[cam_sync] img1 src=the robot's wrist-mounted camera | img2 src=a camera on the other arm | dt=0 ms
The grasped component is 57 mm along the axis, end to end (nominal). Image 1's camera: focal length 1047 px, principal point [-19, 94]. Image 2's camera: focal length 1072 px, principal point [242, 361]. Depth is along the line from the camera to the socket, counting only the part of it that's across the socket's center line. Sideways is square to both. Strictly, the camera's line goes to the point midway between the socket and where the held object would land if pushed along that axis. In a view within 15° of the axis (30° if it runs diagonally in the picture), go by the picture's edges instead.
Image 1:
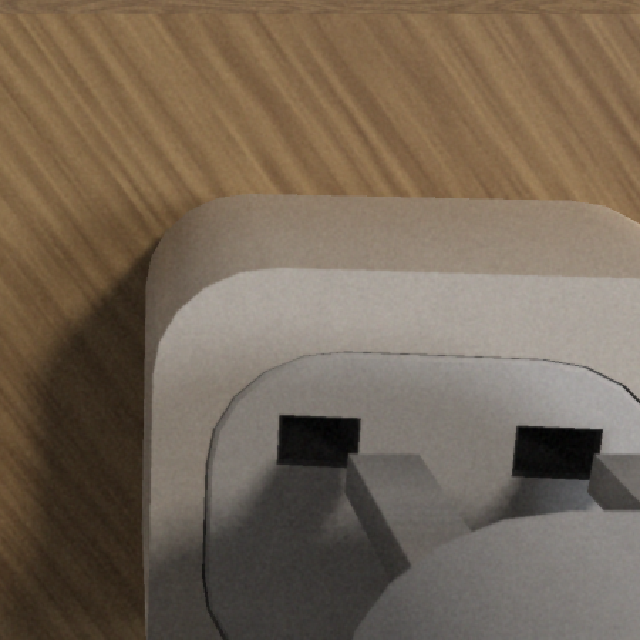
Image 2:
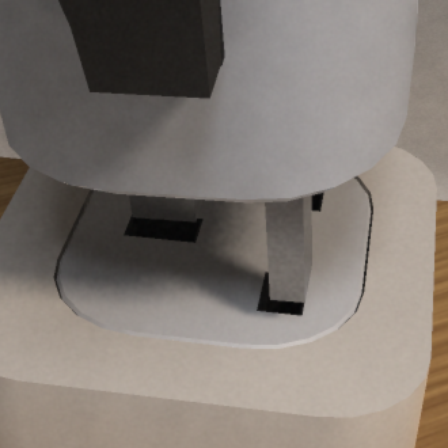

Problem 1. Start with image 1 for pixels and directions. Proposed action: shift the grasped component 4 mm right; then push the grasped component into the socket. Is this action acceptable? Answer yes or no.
No. That move goes the wrong way. Swing the grasped component's back end 5 degrees left and 6 degrees closer to the camera, pivoting on its tip. Shift the grasped component 4 mm left. Then slide it straight in.
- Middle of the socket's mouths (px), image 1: [428, 534]
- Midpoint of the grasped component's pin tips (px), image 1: [487, 558]
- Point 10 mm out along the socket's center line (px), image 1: [461, 604]
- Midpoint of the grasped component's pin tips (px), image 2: [227, 216]
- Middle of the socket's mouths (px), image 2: [220, 232]
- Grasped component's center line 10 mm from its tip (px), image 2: [221, 150]
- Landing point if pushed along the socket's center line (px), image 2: [227, 250]
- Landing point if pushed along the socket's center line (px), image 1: [468, 523]

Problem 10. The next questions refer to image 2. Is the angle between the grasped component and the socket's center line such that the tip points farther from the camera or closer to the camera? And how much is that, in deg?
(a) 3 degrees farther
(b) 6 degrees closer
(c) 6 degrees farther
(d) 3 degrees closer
c

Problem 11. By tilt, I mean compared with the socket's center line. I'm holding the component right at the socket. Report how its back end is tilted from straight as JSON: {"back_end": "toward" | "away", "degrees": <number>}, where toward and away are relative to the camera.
{"back_end": "toward", "degrees": 6}
